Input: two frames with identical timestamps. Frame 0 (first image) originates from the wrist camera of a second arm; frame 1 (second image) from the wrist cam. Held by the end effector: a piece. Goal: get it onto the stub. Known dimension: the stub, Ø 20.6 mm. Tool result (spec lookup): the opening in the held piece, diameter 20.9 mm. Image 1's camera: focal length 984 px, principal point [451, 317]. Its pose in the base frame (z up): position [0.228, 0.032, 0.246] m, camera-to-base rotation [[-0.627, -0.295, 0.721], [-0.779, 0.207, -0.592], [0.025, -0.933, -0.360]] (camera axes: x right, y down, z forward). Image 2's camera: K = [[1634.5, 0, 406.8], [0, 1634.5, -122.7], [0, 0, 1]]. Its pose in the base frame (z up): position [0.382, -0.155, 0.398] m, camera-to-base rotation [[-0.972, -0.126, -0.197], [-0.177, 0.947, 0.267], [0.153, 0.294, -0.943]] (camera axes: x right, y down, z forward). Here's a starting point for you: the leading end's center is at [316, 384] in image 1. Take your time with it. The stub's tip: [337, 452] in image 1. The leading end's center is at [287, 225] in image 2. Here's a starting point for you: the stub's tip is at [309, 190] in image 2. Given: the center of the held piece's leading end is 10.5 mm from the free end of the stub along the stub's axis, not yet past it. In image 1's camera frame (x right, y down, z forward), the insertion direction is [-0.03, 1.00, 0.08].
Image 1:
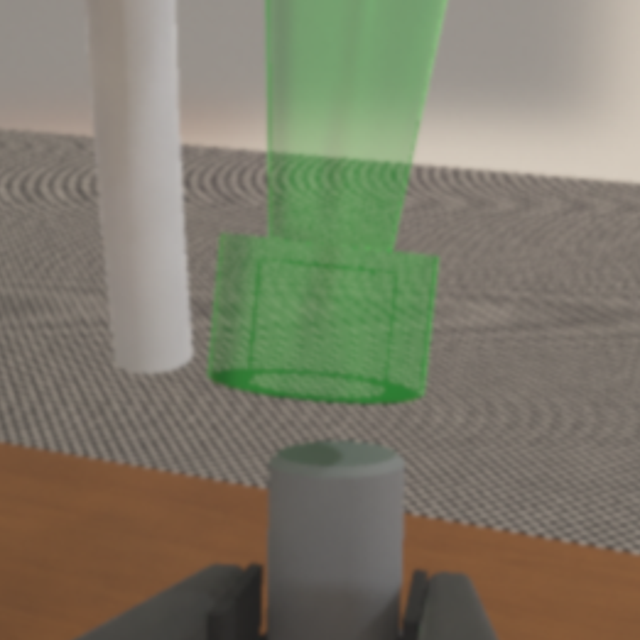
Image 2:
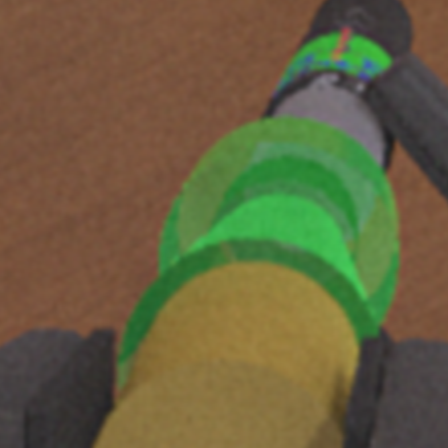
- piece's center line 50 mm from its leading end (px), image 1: [350, 52]
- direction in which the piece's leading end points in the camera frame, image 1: [-0.11, 0.99, 0.06]
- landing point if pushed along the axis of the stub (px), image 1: [315, 452]
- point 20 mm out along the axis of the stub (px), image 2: [296, 228]
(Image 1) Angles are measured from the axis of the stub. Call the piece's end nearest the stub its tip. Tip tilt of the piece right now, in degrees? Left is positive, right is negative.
+4.5°
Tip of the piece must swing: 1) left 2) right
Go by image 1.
2
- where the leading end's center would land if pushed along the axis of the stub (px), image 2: [294, 205]
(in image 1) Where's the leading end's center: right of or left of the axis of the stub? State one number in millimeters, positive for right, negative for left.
-3.3
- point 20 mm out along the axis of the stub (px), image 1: [340, 322]
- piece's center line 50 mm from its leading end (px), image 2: [263, 323]
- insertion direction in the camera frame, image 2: [0.03, -0.08, 1.00]
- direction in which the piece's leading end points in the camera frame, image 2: [-0.02, -0.02, 1.00]
